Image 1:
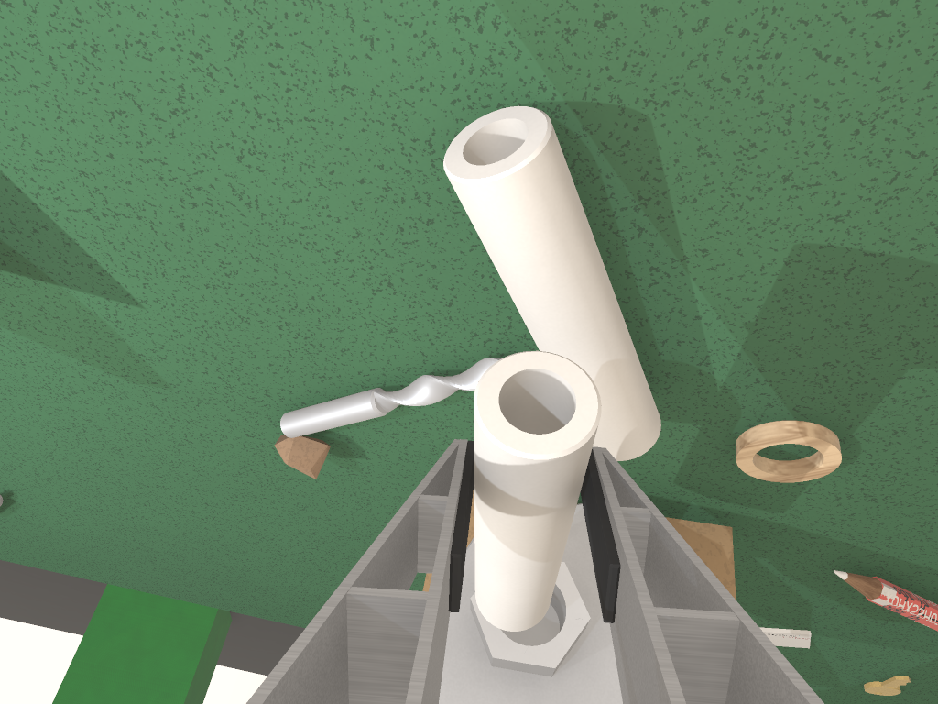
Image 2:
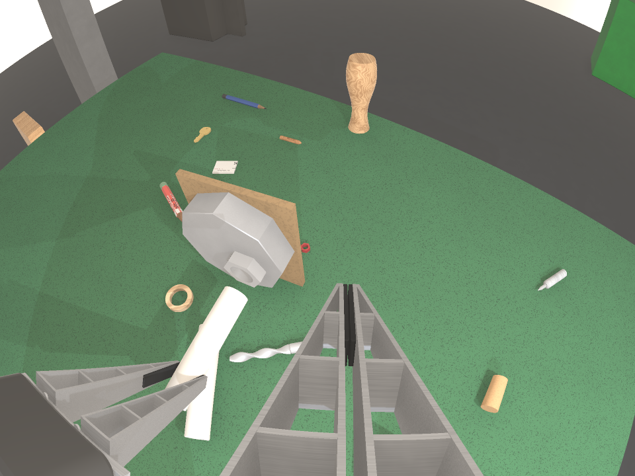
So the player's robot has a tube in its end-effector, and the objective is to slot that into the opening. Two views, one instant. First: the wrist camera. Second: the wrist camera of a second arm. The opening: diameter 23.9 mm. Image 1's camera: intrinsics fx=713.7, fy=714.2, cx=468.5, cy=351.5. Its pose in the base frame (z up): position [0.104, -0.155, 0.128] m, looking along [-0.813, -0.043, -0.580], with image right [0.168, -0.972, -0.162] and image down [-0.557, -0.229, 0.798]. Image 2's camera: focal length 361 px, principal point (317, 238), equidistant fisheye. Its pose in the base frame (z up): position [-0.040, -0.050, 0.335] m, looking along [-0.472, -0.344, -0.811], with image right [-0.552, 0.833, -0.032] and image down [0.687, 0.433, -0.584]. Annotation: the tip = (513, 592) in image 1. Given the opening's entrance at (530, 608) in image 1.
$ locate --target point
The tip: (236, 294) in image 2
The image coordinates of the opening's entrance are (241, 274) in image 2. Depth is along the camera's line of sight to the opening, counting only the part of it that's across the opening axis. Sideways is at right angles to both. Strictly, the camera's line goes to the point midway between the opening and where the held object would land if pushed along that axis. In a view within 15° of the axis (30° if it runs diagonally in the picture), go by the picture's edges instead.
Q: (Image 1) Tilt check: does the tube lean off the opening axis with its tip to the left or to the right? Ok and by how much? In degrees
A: 0 degrees

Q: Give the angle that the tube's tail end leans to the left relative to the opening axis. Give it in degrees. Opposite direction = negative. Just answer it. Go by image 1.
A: 0

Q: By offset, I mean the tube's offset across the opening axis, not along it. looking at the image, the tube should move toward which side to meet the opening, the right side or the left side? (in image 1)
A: the right side

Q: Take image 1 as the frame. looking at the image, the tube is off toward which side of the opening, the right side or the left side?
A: the left side

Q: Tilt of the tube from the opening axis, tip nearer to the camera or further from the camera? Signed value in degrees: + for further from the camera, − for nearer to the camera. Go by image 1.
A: 0

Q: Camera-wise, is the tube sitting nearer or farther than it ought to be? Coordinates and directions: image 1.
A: nearer

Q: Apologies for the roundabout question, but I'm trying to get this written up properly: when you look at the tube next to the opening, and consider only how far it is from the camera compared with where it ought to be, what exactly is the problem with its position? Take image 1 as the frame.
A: It's too close to the camera
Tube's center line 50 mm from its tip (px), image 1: (521, 528)
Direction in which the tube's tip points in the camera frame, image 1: [0.01, 0.59, 0.81]
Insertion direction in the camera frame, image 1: [0.00, 0.59, 0.81]
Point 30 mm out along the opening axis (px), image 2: (225, 301)
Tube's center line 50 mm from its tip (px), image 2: (207, 342)
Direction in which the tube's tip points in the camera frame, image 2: [0.39, -0.75, 0.53]
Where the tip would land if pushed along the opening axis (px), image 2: (246, 276)
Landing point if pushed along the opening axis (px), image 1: (510, 611)
